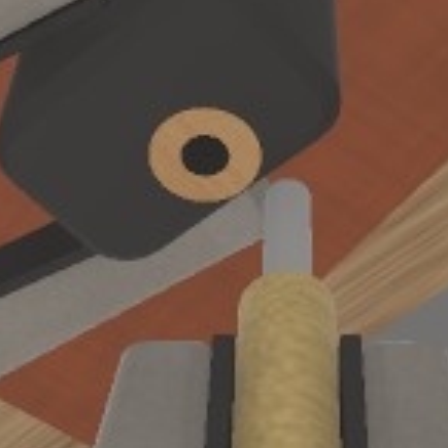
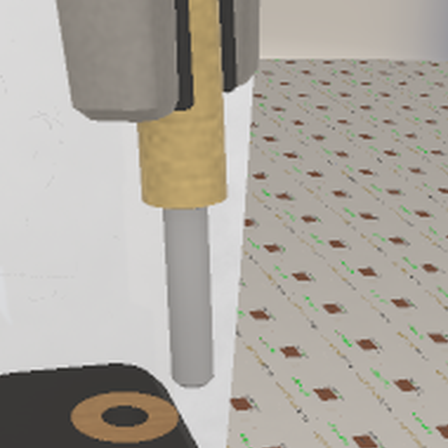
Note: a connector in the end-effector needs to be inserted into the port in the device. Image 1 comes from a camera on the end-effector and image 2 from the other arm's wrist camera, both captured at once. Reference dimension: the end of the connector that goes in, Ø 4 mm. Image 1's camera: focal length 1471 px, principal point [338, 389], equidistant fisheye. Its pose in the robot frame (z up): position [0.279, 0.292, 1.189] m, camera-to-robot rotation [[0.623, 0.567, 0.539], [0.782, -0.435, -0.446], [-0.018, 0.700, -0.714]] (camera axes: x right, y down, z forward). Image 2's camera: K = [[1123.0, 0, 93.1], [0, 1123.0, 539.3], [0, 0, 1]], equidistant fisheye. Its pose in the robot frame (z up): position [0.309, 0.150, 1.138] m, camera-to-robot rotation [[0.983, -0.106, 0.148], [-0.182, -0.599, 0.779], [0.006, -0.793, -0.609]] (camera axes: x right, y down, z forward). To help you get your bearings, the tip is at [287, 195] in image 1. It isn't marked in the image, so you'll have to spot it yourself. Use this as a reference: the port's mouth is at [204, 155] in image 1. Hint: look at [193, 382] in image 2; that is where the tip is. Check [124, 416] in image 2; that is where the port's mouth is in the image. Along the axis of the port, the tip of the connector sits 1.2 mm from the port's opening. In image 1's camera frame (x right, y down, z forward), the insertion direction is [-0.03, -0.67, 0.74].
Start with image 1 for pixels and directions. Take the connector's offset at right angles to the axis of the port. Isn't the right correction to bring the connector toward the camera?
Yes
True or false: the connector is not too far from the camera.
False
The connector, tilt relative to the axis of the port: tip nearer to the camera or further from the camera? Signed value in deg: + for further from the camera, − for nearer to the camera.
+4
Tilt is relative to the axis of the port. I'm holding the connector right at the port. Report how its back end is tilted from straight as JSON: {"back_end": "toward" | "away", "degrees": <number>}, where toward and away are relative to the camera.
{"back_end": "toward", "degrees": 4}
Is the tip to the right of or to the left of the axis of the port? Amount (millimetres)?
right, 7.4 mm
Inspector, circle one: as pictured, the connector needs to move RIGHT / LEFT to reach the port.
Left
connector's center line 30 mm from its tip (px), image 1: [286, 406]
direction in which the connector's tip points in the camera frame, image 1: [-0.03, -0.61, 0.79]
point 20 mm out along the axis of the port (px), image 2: [125, 205]
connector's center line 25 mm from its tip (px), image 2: [180, 120]
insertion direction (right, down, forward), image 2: [0.01, 0.83, 0.56]
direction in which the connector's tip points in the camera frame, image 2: [0.08, 0.84, 0.53]
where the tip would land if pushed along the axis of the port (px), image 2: [192, 393]
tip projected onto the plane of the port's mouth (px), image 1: [287, 187]
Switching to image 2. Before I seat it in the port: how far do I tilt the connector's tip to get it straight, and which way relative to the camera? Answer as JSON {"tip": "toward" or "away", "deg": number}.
{"tip": "away", "deg": 2}
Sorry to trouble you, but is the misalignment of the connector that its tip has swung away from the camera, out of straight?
No
